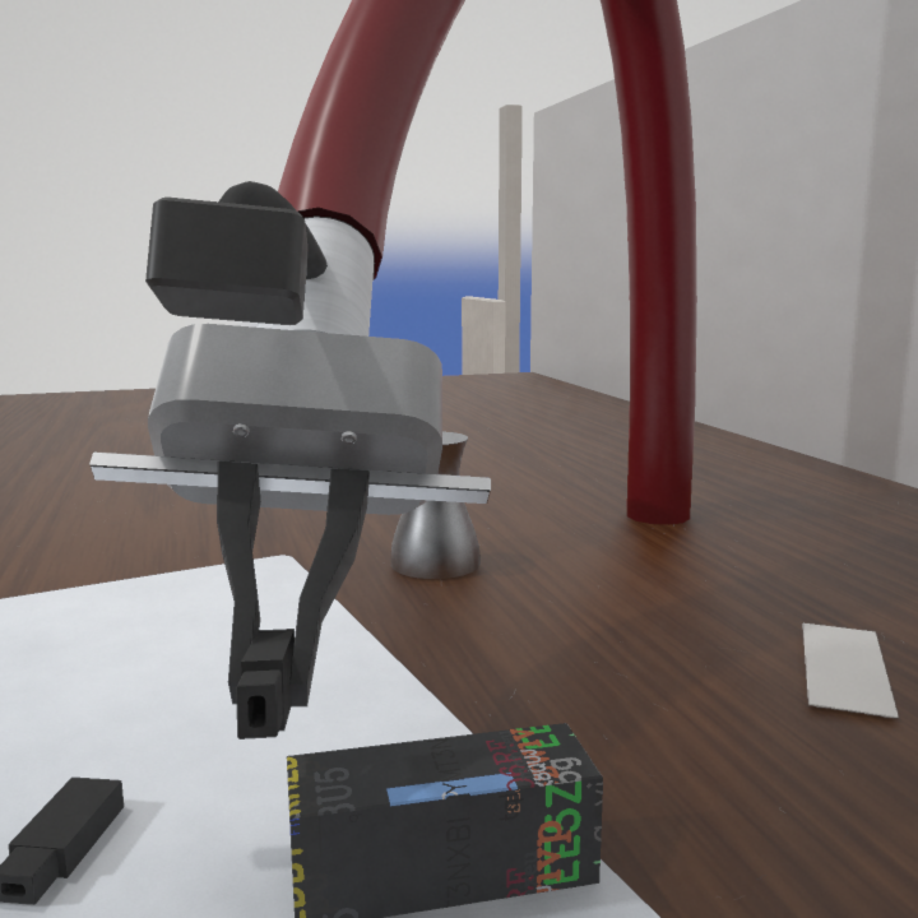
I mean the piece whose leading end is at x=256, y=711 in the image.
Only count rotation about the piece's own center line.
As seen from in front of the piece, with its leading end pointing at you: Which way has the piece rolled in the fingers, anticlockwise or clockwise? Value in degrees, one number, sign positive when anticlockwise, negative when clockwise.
5.3
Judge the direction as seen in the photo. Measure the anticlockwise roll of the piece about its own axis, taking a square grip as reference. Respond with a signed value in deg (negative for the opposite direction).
5.3
